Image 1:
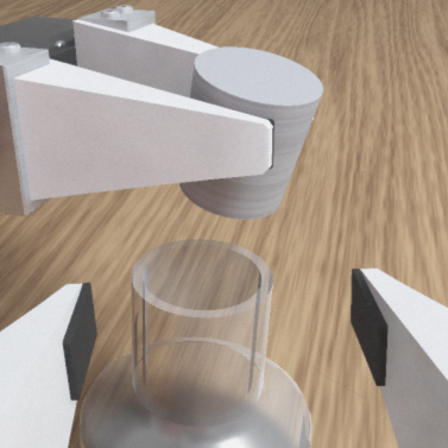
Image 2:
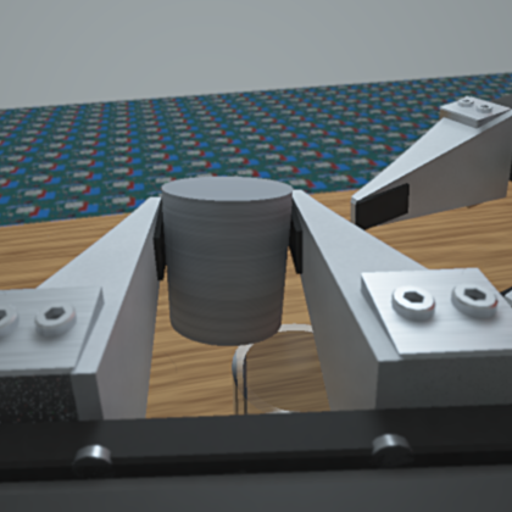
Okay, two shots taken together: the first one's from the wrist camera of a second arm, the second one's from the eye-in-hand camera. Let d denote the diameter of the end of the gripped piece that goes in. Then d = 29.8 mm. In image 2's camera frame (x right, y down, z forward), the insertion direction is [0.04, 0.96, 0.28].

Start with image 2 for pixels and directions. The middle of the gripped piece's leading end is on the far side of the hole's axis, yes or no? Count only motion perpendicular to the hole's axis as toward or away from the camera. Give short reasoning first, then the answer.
Image 2: lower end at (225, 318), hole at (301, 367)
Image 1: lower end at (230, 188), hole at (202, 274)
Let g be the gap along the axis, d the offset away from image 2's camera, and s the offset to the right in image 2
s ≈ -19.0 mm
In image 2 it looks 9.5 mm out along the axis: 0.76 g + 0.64 d + 0.06 s = 9.5
In image 1 it looks 23.3 mm out along the axis: 0.84 g - 0.25 d - 0.49 s = 23.3
Solving: g = 16.0 mm, d = -2.3 mm
Final answer: No
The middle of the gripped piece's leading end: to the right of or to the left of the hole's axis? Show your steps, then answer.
Lower end at (225, 318), hole at (301, 367)
Gap along the axis ≈ 16.0 mm
Pushed straight in, it lands at (227, 371)
Its miss has a component of 73.9 px left
Scale that way ≈ 3.89 px/mm
Offset = 73.9 / 3.89 = 19.0 mm
Final answer: Left
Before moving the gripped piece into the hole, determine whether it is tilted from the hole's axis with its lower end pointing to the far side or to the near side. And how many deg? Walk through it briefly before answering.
If it were straight, the gripped piece would be seen about 54° from end-on
It's seen about 65° from end-on
Its top leans 65 - 54 = 11° to the far side, so its lower end points to the near side
Final answer: Near side, 11°
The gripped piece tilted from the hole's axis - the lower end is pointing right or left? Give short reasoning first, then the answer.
Lower end at (225, 318)
30 mm back along its center line: (226, 200)
If it were straight, that would be at (221, 207)
The difference has a component of 3.7 px right
At about 4.19 px/mm, that's 3.7 / 4.19 = 0.9 mm
Its top leans asin(0.9 / 30) = 2° that way, so its lower end points left
Final answer: Left
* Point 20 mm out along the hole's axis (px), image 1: (205, 205)
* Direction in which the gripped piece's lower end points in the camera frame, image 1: [-0.18, 0.81, 0.56]
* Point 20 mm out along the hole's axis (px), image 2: (302, 300)
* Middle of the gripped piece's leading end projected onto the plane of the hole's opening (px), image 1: (226, 240)
